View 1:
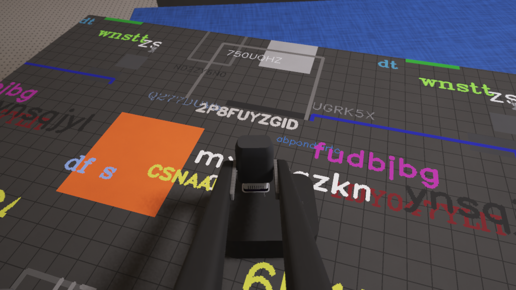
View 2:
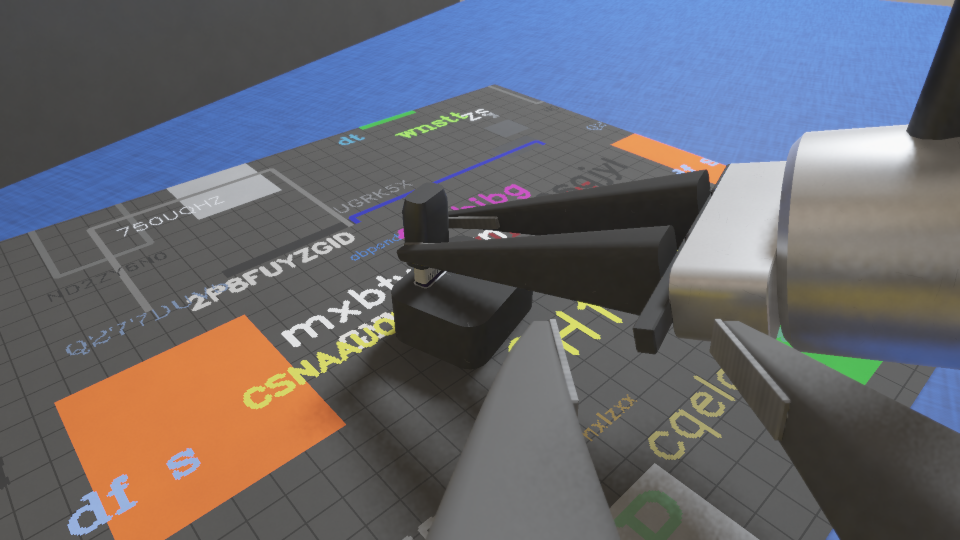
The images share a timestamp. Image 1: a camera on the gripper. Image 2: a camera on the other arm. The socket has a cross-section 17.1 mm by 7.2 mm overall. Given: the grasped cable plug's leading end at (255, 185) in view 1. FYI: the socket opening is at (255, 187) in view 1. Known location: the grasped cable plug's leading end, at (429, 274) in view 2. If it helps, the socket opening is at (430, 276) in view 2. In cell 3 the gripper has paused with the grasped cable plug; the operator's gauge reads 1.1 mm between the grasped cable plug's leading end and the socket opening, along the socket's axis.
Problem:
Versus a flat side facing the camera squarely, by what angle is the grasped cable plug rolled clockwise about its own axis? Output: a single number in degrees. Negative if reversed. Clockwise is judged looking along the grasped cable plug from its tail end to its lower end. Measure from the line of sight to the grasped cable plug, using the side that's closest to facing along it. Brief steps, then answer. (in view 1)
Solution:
Across its lower end, its midline runs from (243, 185) to (267, 185)
Square to the camera, that would run from (243, 185) to (267, 184)
So it's rolled about 2° clockwise
Answer: 2
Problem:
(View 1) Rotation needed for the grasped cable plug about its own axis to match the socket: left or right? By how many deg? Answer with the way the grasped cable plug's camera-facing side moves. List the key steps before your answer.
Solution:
Across its lower end, its midline runs from (243, 185) to (267, 185)
Matched to the socket, that would run from (243, 185) to (267, 185)
So it's rolled about 0°
Answer: 0°
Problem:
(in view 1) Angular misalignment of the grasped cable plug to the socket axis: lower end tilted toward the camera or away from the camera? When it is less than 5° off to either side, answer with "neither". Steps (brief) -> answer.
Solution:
Lower end at (255, 185)
30 mm back along its center line: (254, 157)
If it were straight, that would be at (254, 157)
The difference has a component of 0.0 px toward the camera
At about 1.24 px/mm, that's 0.0 / 1.24 = 0.0 mm
Its tail end leans asin(0.0 / 30) = 0° that way
Answer: neither
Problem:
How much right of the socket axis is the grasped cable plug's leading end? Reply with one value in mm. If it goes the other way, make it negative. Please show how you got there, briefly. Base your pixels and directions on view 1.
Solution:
Lower end at (255, 185), socket at (255, 187)
Gap along the axis ≈ 1.1 mm
Pushed straight in, it lands at (255, 186)
Its miss has a component of 0.1 px right
Scale that way ≈ 1.45 px/mm
Offset = 0.1 / 1.45 = 0.1 mm
Answer: 0.1
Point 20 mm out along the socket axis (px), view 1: (255, 169)
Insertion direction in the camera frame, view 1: [0.01, 0.67, 0.74]
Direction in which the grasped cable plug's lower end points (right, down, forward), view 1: [0.01, 0.67, 0.74]
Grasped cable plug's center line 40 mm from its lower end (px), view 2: (425, 201)
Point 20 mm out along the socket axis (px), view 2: (428, 241)
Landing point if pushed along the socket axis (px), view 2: (429, 275)
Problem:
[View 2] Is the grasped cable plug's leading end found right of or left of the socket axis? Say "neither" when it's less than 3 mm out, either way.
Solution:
neither
